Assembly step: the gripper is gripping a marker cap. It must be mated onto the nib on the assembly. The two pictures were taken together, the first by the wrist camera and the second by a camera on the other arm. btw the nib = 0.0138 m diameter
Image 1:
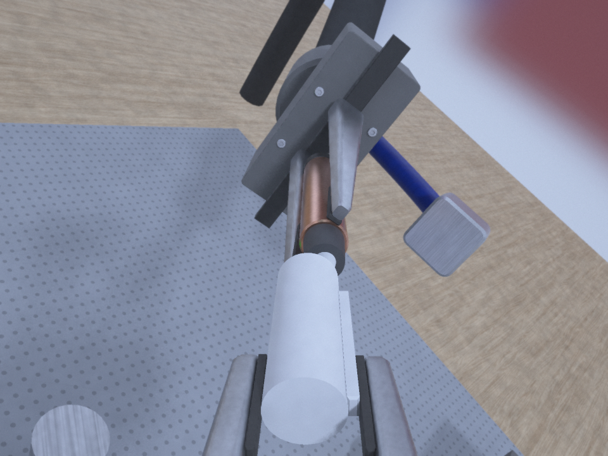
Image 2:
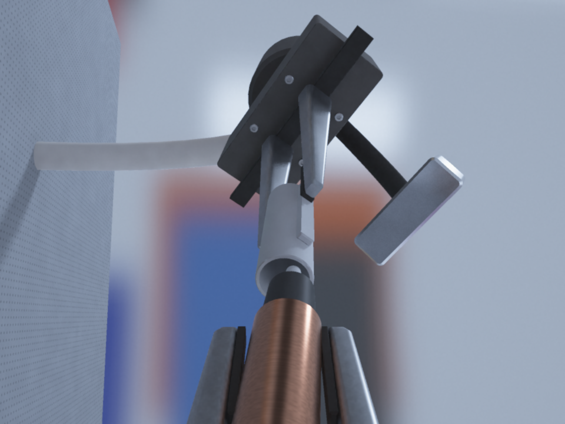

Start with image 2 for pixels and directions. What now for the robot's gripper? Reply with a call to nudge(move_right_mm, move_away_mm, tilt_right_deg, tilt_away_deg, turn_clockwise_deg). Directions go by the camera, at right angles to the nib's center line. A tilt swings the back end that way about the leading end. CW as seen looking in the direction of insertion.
nudge(2.3, -4.4, 2, 1, 0)
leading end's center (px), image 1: (307, 279)
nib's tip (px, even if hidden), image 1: (325, 276)
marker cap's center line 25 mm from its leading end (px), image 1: (306, 330)
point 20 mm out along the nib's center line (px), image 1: (326, 312)
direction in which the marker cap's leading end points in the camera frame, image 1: [0.02, -0.43, 0.90]
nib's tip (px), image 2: (293, 272)
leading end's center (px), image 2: (284, 280)
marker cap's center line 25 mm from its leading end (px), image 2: (287, 238)
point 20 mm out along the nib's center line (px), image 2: (297, 239)
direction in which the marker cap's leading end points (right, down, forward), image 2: [-0.04, 0.45, -0.89]
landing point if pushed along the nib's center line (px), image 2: (283, 284)
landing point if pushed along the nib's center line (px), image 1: (307, 275)
